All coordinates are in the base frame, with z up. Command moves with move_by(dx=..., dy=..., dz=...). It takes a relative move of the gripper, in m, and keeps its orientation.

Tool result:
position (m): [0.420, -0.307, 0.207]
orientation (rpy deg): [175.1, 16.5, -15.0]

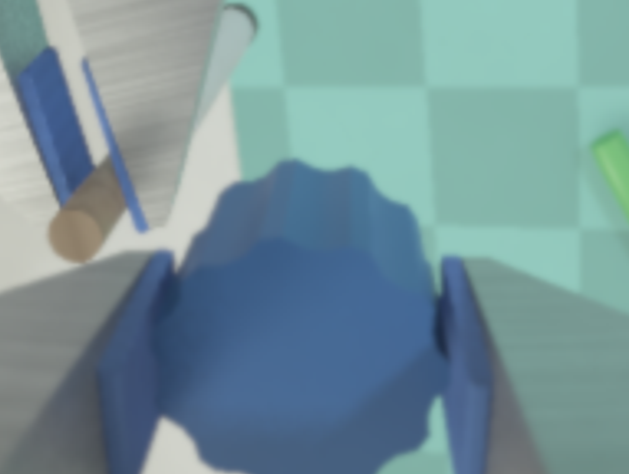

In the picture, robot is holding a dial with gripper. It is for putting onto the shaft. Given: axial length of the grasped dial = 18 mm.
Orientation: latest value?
[175.1, 16.5, -15.0]
